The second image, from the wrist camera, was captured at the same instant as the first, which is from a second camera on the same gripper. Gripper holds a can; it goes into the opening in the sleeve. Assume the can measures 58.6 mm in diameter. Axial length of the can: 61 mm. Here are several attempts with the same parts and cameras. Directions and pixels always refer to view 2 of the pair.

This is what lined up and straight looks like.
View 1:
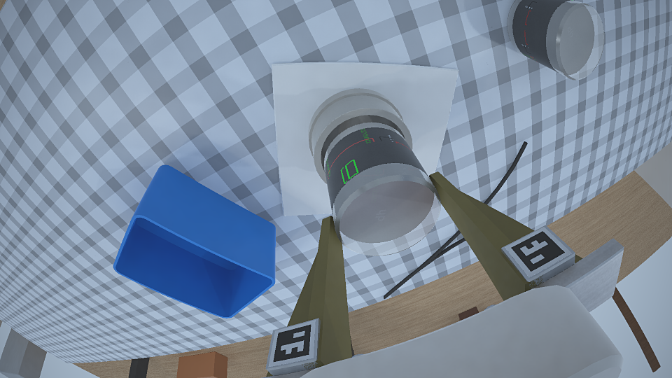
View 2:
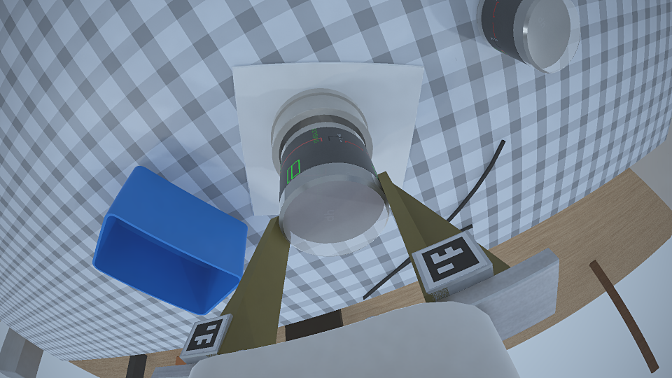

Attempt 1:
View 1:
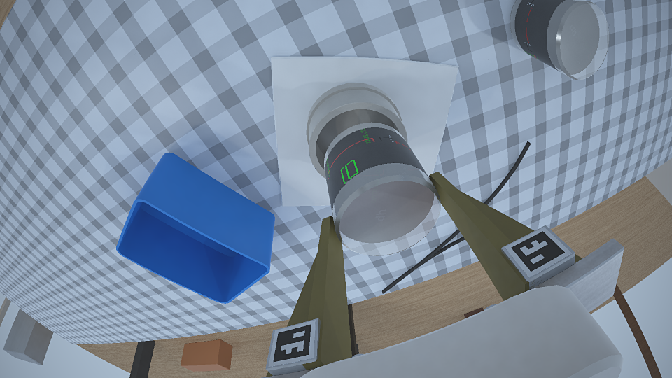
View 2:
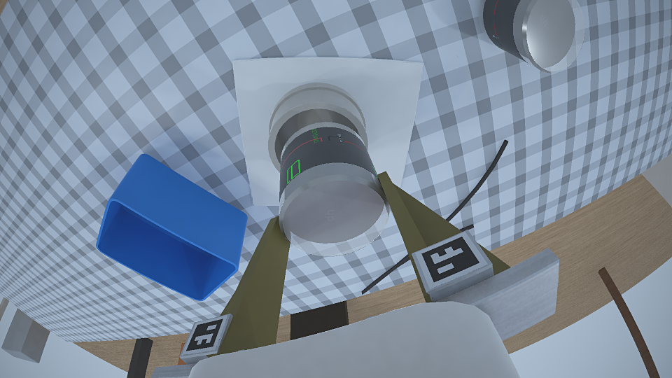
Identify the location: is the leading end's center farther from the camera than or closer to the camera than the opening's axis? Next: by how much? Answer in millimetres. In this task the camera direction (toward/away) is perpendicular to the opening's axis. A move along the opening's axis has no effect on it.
Farther, 2.2 mm
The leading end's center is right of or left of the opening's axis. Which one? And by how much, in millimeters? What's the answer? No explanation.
Right, 3.6 mm
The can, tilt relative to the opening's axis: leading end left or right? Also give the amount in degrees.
Left, 4°
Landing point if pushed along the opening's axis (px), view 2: (323, 150)
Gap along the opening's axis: 11.5 mm

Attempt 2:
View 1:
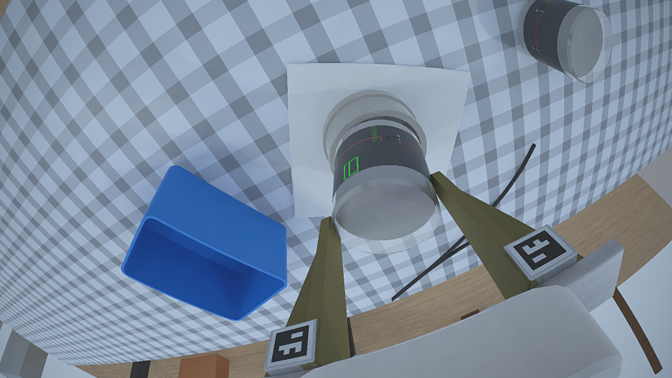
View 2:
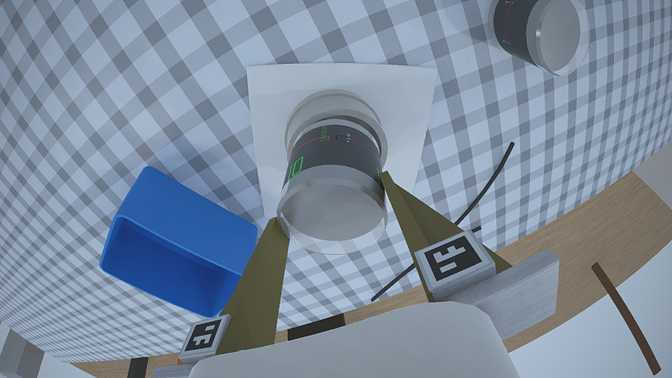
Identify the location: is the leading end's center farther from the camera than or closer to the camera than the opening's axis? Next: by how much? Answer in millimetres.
Closer, 3.5 mm
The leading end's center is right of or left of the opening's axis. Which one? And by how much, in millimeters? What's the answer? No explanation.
Left, 1.8 mm
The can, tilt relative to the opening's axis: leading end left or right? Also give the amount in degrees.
Right, 10°
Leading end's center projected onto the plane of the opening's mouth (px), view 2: (334, 152)
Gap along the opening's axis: 4.9 mm

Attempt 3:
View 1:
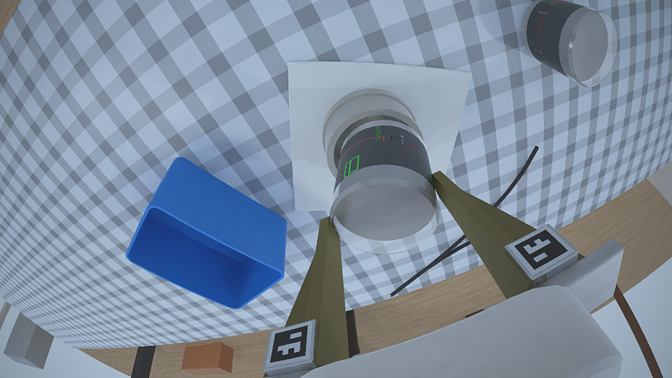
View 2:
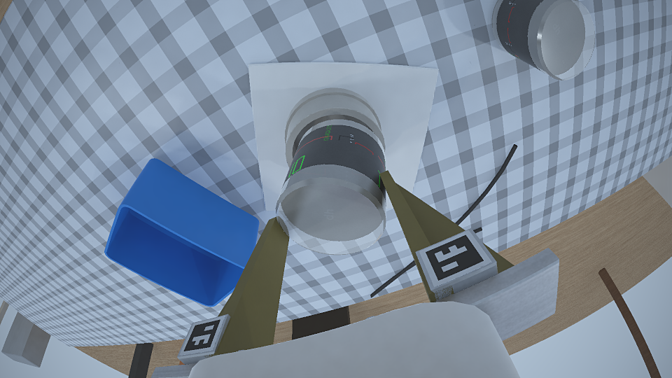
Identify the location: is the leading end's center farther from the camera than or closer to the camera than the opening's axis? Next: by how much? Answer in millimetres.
Closer, 3.5 mm
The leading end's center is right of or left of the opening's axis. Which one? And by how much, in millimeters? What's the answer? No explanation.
Right, 3.4 mm
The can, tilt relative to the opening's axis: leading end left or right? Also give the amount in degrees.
Right, 11°
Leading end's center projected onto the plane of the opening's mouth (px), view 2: (340, 149)
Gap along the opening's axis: 9.6 mm

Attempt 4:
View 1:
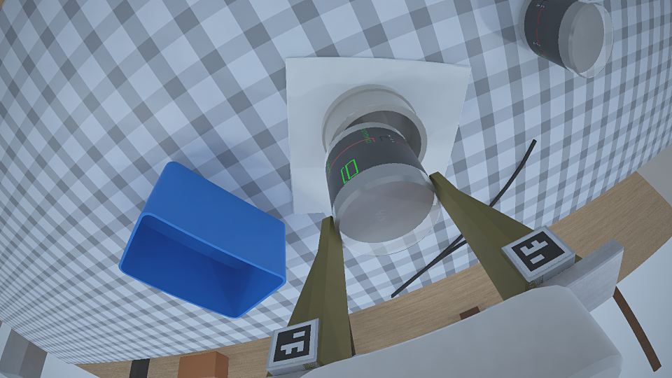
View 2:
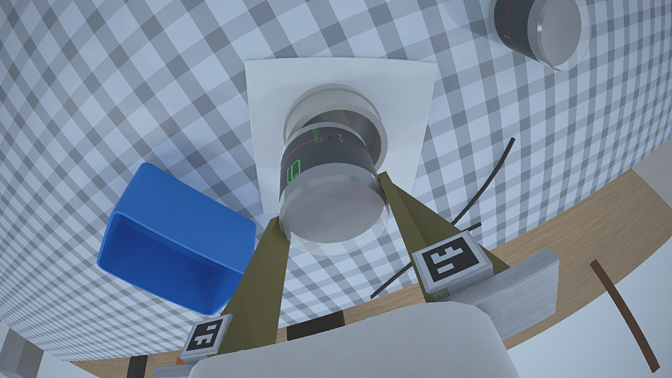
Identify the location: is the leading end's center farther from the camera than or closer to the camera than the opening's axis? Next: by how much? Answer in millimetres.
Farther, 2.0 mm
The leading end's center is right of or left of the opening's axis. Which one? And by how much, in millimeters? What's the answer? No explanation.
Left, 10.1 mm
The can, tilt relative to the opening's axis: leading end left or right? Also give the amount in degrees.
0°
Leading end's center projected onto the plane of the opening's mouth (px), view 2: (324, 156)
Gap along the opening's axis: 3.9 mm

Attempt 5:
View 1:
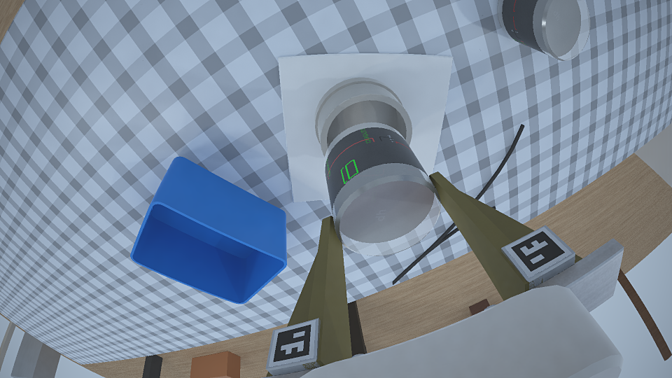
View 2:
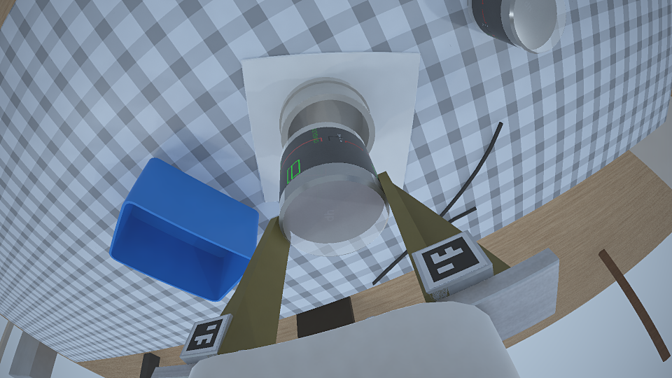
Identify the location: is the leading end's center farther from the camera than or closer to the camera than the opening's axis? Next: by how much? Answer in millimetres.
Farther, 1.8 mm
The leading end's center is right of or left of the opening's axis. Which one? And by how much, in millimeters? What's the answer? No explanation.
Left, 6.5 mm
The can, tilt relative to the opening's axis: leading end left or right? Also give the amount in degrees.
0°
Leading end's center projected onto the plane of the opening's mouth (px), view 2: (320, 142)
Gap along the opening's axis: 25.0 mm
